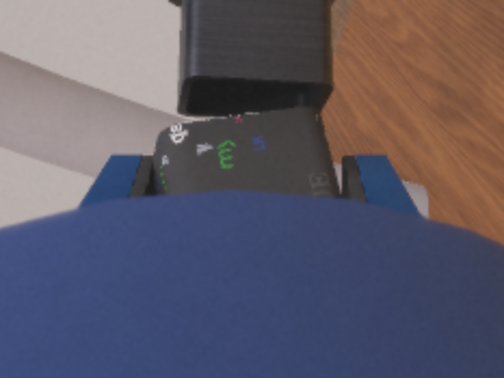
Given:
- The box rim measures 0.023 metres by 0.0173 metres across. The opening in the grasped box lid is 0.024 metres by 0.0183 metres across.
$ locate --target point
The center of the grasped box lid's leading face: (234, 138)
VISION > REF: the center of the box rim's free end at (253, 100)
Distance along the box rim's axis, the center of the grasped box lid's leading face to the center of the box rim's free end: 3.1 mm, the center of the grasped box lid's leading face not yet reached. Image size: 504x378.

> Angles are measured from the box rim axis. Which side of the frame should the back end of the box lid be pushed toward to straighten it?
Left

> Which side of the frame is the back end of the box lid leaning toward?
Right

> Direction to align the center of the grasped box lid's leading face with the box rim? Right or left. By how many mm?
right, 3.0 mm

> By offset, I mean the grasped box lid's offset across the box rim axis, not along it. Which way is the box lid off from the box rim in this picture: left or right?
left

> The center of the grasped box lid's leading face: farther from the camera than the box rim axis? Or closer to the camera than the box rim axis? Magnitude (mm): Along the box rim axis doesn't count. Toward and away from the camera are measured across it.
farther, 9.2 mm

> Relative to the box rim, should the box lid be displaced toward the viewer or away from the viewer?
Toward the viewer

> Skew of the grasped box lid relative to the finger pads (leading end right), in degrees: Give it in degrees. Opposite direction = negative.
-12

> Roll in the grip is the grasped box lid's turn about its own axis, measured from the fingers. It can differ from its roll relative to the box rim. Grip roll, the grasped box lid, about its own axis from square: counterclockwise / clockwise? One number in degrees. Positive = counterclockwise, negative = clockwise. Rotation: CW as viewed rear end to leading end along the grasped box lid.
-10

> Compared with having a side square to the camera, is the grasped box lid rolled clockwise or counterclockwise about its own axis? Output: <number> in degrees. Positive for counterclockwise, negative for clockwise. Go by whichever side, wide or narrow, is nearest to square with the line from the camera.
-13

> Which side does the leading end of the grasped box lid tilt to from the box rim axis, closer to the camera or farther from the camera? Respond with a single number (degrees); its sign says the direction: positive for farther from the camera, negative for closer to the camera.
+1

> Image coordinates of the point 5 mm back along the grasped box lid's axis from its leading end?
(240, 167)

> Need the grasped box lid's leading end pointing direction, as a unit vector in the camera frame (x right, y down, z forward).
[-0.22, -0.87, 0.44]

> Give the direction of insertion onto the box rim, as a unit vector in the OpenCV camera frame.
[-0.01, -0.90, 0.44]

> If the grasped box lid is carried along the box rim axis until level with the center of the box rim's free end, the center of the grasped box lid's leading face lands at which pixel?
(234, 121)
